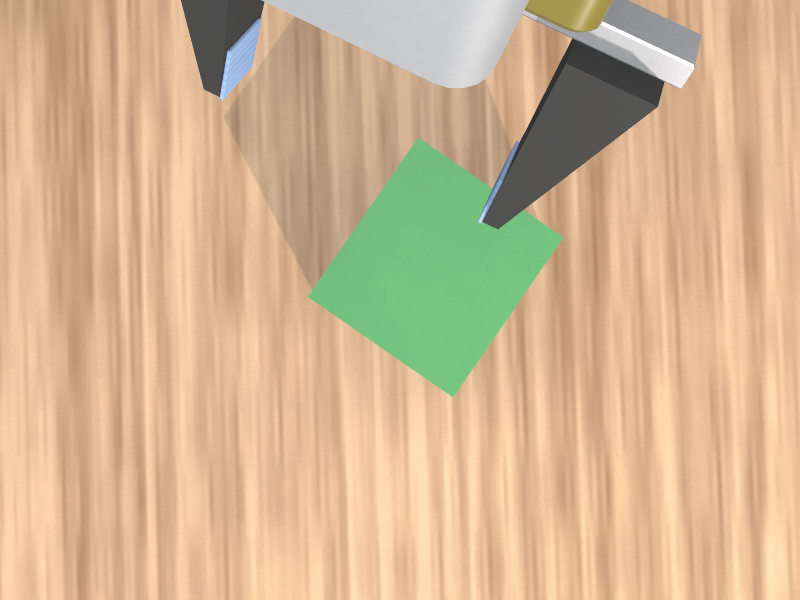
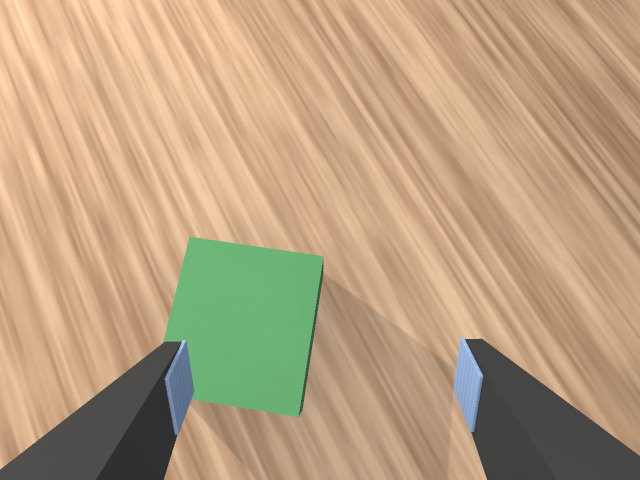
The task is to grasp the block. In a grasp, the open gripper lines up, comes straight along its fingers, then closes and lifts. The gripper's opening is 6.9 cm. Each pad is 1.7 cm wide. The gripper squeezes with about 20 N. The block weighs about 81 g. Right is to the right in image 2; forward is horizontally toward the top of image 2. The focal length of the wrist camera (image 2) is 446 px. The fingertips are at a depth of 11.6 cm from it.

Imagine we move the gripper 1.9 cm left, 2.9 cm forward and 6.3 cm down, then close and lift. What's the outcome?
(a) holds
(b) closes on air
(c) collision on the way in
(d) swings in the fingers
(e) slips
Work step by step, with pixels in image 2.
Open fingertips: [192, 296] and [359, 294]
Their height above the table: 1.2 cm
Way in: a finger hits the block at [173, 355].
Answer: c
